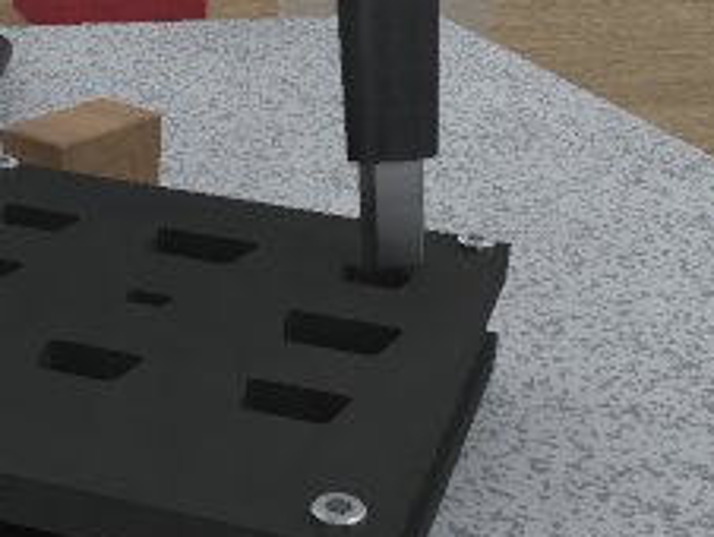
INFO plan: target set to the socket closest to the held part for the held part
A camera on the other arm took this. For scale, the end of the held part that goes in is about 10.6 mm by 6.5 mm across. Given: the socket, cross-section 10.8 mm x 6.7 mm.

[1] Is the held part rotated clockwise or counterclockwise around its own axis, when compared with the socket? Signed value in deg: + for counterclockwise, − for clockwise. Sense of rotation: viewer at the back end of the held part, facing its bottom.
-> 26
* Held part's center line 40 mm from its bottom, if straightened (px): x=420, y=26

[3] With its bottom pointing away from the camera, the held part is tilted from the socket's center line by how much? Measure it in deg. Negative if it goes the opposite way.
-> -8

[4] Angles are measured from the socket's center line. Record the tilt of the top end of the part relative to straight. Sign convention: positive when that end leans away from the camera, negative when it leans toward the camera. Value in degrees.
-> 8°
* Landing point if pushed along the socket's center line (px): x=395, y=270

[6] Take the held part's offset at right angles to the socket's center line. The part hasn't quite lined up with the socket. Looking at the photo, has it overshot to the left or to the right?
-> It has overshot to the right.
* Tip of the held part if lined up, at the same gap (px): x=374, y=268
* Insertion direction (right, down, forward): [-0.05, 0.91, 0.42]
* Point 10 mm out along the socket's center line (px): x=379, y=220
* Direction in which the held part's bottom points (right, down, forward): [0.06, 0.96, 0.28]

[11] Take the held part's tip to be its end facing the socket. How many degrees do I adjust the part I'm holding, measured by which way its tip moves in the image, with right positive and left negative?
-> -7°

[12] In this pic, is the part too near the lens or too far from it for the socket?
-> Too far
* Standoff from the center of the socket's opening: 1.5 mm
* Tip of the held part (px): x=395, y=262
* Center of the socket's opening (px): x=373, y=276
